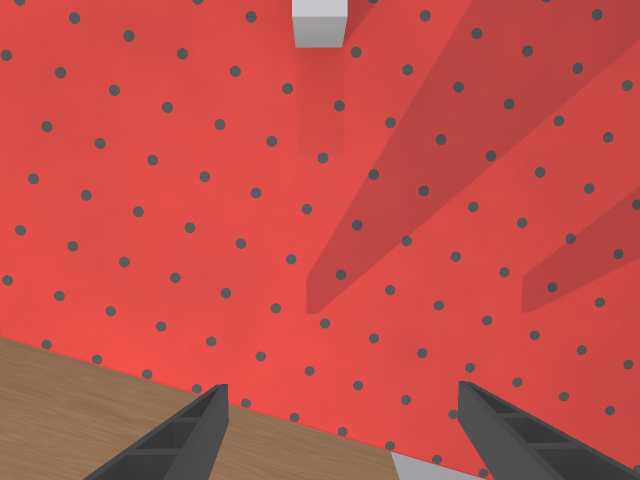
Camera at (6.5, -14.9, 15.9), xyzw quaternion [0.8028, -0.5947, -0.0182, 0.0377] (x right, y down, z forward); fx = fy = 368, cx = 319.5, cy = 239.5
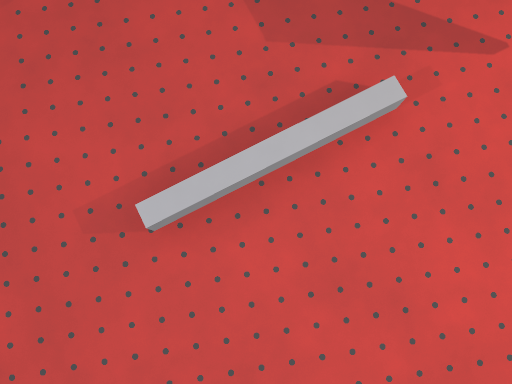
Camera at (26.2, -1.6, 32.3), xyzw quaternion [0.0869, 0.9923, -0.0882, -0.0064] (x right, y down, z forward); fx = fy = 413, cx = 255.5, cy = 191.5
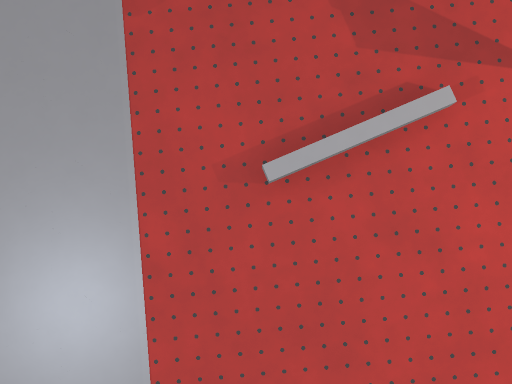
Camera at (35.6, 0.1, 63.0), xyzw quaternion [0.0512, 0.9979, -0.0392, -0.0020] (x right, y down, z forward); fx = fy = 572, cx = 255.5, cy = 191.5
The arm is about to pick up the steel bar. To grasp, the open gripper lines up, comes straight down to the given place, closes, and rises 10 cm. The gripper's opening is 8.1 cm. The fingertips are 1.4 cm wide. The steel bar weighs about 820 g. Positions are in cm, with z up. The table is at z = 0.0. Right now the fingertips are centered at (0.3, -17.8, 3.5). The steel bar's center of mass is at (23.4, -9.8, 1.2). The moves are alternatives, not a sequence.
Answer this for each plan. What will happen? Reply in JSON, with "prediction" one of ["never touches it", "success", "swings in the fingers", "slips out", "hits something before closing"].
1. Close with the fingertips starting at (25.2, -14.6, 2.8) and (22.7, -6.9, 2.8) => {"prediction": "never touches it"}
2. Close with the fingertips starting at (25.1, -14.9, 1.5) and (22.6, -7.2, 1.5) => {"prediction": "success"}
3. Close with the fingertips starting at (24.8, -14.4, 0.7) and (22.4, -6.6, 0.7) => {"prediction": "success"}
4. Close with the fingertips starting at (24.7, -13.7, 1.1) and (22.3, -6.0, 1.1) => {"prediction": "success"}
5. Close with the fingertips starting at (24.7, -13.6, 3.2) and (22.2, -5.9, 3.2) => {"prediction": "never touches it"}
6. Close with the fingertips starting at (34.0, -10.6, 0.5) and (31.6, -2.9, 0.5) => {"prediction": "swings in the fingers"}
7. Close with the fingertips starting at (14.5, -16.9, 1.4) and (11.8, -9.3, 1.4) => {"prediction": "swings in the fingers"}
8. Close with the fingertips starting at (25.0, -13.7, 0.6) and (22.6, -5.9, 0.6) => {"prediction": "success"}
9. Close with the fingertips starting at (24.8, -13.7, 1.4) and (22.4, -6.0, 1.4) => {"prediction": "success"}
